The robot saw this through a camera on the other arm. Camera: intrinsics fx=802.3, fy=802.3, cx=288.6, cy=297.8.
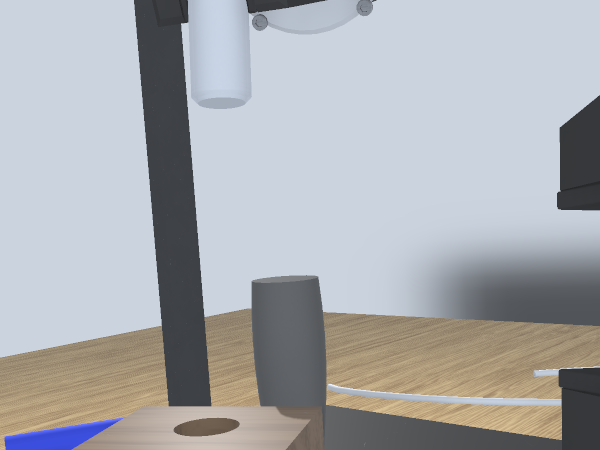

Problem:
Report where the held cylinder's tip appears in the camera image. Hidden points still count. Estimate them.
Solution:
(221, 103)

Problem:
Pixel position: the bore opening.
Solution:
(206, 426)

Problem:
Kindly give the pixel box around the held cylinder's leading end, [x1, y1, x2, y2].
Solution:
[197, 97, 245, 108]

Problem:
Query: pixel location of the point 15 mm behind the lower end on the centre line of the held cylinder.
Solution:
(219, 35)

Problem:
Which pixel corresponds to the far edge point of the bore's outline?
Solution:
(206, 418)

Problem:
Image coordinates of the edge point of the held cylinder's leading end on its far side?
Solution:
(221, 108)

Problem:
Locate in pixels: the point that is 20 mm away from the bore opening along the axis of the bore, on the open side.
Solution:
(199, 341)

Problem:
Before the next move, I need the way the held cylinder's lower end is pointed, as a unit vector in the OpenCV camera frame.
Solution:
[0.04, 1.00, 0.00]

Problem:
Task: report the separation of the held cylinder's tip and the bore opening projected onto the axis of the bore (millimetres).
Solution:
72.8

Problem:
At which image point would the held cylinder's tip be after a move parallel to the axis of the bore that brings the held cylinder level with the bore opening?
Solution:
(245, 426)

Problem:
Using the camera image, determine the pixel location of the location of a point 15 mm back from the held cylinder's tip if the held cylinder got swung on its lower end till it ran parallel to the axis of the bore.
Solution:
(216, 33)

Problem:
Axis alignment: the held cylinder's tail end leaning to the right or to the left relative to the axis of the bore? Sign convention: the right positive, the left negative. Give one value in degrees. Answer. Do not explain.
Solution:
+2

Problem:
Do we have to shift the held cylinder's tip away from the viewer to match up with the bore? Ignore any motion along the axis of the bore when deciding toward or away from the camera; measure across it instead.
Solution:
yes

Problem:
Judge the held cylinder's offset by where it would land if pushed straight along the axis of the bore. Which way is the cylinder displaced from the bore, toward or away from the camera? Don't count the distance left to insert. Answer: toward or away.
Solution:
toward

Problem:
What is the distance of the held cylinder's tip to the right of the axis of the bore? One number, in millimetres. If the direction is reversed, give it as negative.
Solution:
+9.0

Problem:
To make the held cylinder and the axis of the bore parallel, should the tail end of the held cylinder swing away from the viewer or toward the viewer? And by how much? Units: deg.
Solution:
6° toward

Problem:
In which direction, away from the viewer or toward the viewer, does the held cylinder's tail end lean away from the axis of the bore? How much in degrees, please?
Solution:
6° away
